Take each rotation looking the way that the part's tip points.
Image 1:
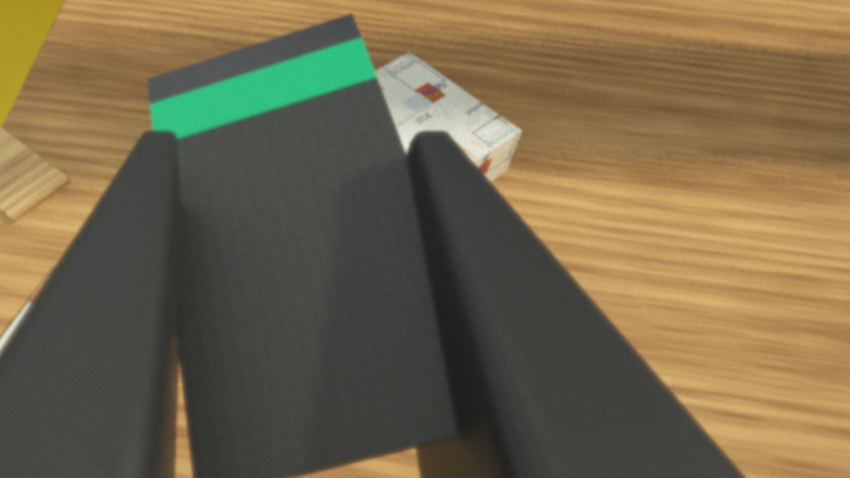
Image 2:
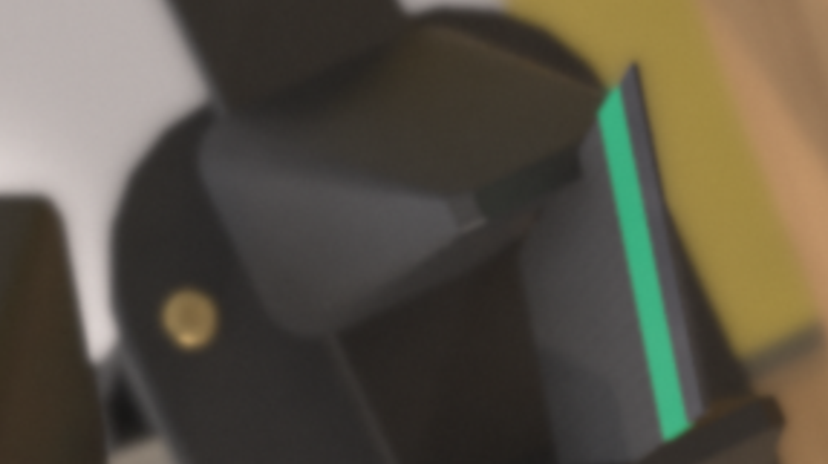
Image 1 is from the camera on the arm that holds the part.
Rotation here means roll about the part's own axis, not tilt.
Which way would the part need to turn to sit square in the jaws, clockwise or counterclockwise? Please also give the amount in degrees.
clockwise, 16°
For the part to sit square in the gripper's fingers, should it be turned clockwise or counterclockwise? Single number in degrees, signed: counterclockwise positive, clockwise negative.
-16
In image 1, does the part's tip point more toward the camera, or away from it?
away
